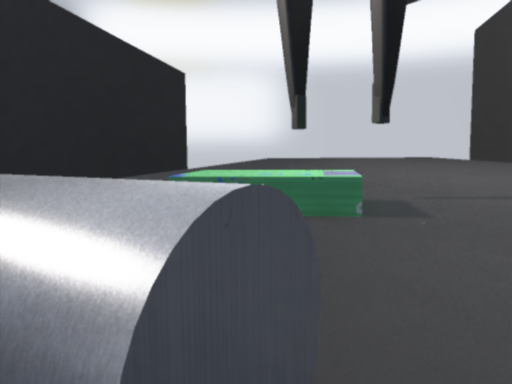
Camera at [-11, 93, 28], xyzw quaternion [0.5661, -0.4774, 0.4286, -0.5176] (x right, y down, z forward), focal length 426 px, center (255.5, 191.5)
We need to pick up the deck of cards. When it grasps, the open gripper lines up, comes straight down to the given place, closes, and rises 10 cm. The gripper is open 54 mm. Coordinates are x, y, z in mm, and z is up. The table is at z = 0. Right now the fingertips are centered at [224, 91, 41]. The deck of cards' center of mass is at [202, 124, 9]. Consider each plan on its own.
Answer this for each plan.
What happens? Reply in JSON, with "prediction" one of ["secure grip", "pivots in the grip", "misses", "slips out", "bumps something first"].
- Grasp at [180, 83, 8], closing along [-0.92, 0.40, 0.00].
{"prediction": "slips out"}
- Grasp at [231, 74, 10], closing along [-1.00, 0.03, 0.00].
{"prediction": "misses"}
